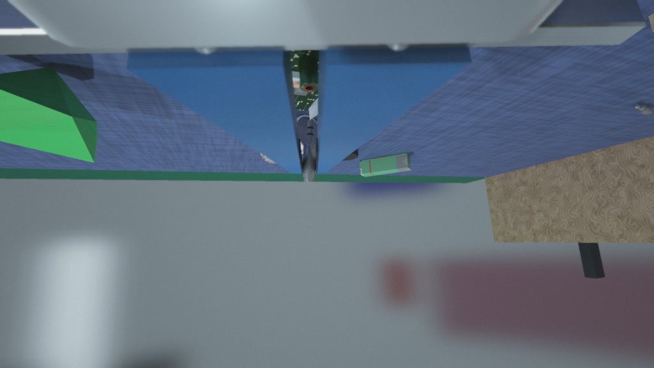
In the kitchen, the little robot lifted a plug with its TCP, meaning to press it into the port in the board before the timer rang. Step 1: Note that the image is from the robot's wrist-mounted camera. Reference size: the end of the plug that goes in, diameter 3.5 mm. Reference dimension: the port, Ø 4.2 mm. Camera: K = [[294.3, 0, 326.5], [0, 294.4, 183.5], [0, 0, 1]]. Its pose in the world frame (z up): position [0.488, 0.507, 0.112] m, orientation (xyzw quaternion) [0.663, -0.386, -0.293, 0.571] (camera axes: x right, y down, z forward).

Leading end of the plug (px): (310, 120)
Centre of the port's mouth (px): (309, 88)
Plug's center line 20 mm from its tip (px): (309, 156)
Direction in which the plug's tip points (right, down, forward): [0.03, -0.99, 0.11]
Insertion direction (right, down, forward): [-0.05, -0.98, 0.18]
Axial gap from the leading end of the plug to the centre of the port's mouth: 14.2 mm
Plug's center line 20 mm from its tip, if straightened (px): (312, 155)
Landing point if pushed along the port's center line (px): (309, 95)
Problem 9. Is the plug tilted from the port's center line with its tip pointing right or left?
Right
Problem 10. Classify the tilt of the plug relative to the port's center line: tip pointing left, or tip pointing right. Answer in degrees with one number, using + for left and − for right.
-4
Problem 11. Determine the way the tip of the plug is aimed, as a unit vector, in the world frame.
[0.10, -0.03, -0.99]
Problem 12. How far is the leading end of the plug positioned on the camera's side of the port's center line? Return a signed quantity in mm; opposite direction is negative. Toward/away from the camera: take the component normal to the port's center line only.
-8.4
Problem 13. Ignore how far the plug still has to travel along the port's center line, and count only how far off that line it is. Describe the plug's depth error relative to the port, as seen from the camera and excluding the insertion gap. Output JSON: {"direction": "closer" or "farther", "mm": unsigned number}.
{"direction": "farther", "mm": 8.4}
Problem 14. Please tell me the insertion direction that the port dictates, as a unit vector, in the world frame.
[0.00, 0.00, -1.00]
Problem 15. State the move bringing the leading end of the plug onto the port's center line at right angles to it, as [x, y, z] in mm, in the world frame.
[7.3, 4.2, 0.0]
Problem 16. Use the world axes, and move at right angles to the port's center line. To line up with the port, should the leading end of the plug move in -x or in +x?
+x
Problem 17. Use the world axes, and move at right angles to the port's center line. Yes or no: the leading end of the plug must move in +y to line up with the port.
Yes
